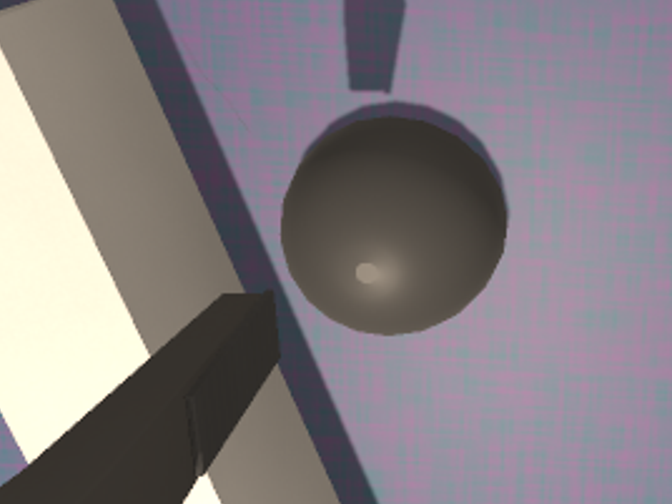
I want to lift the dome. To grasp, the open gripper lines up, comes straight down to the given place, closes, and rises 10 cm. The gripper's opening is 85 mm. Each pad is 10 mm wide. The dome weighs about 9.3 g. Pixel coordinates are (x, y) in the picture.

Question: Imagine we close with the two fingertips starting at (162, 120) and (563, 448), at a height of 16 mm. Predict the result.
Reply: It slips out of the fingers as they lift.
